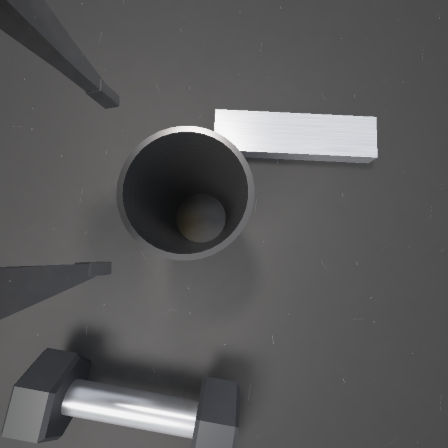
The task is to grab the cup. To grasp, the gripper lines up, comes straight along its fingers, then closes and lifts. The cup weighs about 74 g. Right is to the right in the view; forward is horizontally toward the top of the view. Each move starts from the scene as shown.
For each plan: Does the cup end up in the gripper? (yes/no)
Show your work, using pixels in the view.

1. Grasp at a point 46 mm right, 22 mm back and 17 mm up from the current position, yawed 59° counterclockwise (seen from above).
Open fingertips: (98, 168) and (250, 256)
Their height above the table: 100 mm
Way in: clear.
The fingers overlap it by 7 mm from their tips.
Width at the pads: 73 mm
Once gripped, the pads press on it about 20° from head-on.
Weight: about 74 g
Center of mass: (195, 208)
The pads can hold that.
Answer: yes

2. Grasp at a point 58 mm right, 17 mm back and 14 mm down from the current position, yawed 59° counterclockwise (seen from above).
Open fingertips: (137, 175) and (263, 248)
Their height above the table: 70 mm
Way in: clear.
The fingers overlap it by 39 mm from their tips.
Width at the pads: 73 mm
Once gripped, the pads press on it about 10° from head-on.
Weight: about 74 g
Center of mass: (195, 208)
The pads can hold that.
Answer: yes

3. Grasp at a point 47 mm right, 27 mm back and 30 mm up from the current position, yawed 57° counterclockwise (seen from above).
Open fingertips: (90, 165) and (253, 269)
Their height above the table: 113 mm
Way in: clear.
Between the pads: nothing. They close 7 mm short of it.
Answer: no

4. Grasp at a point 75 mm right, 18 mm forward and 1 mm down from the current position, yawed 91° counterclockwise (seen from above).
Open fingertips: (146, 159) and (300, 154)
Their height above the table: 82 mm
Way in: a finger hits the cup at (125, 163).
Answer: no

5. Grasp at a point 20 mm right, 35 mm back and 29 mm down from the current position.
Open fingertips: (152, 172) and (148, 309)
Their height above the table: 54 mm
Way in: clear.
The fingers overlap it by 24 mm from their tips.
They only catch its edge, so the first finger pushes it aside.
Answer: no

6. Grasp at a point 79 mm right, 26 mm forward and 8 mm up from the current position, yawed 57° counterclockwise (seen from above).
Open fingertips: (163, 97) and (299, 180)
Their height above the table: 91 mm
Way in: clear.
The fingers overlap it by 16 mm from their tips.
They meet a corner or a slope.
That's too steep for friction to hold.
Answer: no

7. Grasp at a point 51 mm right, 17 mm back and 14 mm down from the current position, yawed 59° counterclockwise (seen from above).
Open fingertips: (126, 174) and (252, 248)
Their height above the table: 70 mm
Way in: clear.
The fingers overlap it by 39 mm from their tips.
Width at the pads: 72 mm
Once gripped, the pads press on it about 20° from head-on.
Weight: about 74 g
Center of mass: (195, 208)
The pads can hold that.
Answer: yes

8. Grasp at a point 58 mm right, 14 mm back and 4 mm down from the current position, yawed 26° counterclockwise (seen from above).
Open fingertips: (164, 137) and (232, 274)
Their height above the table: 80 mm
Way in: clear.
The fingers overlap it by 28 mm from their tips.
Width at the pads: 74 mm
Once gripped, the pads press on it head-on.
Weight: about 74 g
Center of mass: (195, 208)
The pads can hold that.
Answer: yes
